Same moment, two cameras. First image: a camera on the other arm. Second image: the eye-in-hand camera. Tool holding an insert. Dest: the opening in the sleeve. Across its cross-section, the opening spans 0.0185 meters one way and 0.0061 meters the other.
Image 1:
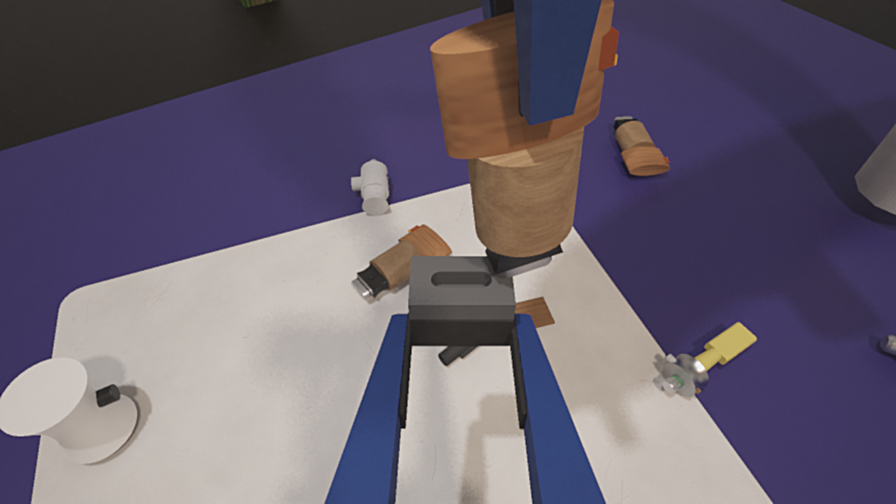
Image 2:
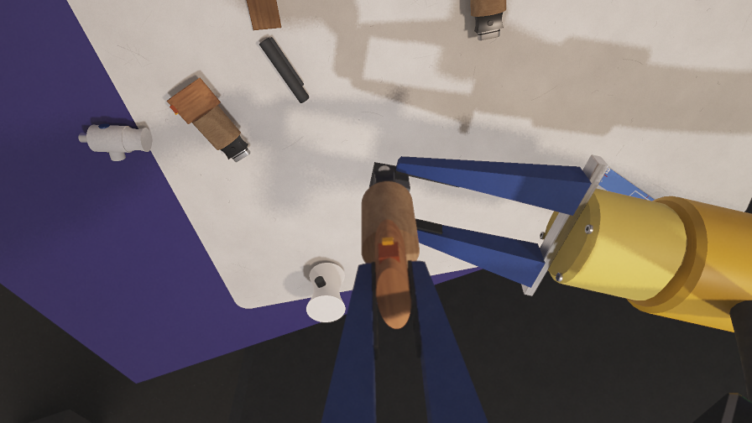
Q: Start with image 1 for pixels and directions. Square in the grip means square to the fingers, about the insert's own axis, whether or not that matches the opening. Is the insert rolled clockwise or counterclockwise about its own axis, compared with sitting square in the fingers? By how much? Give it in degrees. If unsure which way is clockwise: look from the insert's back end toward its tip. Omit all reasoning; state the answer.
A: Counterclockwise, 3°
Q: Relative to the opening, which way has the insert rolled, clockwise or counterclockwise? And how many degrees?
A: Counterclockwise, 17°
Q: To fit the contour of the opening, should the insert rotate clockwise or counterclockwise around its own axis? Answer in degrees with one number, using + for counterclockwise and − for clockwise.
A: -17
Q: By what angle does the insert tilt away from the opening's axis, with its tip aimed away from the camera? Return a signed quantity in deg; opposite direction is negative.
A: 3
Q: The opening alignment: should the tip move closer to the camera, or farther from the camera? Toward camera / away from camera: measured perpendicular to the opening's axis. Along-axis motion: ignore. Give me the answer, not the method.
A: Closer
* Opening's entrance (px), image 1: (461, 279)
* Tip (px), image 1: (523, 265)
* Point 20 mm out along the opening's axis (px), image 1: (462, 232)
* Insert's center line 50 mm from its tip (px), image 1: (523, 129)
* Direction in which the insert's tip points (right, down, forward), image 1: [0.12, 0.63, 0.76]
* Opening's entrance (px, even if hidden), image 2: (386, 210)
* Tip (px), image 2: (385, 179)
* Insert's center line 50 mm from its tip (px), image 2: (390, 253)
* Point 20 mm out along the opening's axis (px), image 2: (387, 233)
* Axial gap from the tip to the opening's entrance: 1 mm
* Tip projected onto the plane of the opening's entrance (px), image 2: (385, 178)
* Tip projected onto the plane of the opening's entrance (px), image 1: (523, 267)
